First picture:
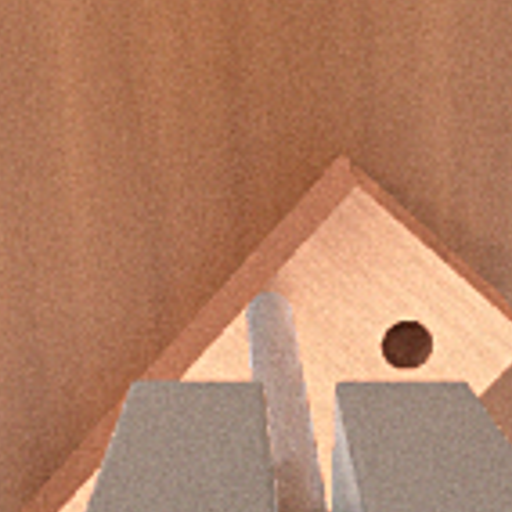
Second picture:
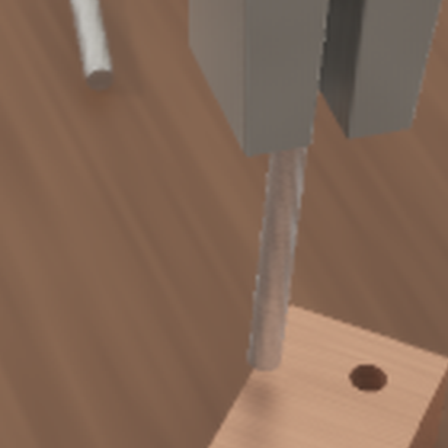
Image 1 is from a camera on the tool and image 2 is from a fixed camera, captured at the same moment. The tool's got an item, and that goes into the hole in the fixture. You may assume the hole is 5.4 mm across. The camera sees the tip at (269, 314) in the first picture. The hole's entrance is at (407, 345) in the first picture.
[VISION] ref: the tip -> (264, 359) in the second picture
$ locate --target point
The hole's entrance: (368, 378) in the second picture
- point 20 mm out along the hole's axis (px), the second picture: (383, 277)
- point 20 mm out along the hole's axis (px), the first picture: (434, 412)
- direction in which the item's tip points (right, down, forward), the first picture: [0.00, -0.35, 0.94]
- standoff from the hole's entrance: 3.3 mm
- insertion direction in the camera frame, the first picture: [0.00, -0.35, 0.94]
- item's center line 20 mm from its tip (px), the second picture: (276, 256)
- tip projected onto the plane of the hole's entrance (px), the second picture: (262, 375)
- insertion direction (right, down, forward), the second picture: [-0.05, 0.75, 0.66]
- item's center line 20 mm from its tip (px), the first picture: (277, 380)

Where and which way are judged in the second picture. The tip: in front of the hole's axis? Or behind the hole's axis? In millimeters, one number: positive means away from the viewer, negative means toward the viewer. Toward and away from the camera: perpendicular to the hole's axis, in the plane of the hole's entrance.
-2.4

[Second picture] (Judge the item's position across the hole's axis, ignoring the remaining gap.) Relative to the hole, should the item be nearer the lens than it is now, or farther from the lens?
Farther
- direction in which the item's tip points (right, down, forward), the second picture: [-0.05, 0.75, 0.66]

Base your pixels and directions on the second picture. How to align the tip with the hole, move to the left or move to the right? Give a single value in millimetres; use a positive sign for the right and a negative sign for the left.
14.8
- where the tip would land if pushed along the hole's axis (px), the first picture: (268, 305)
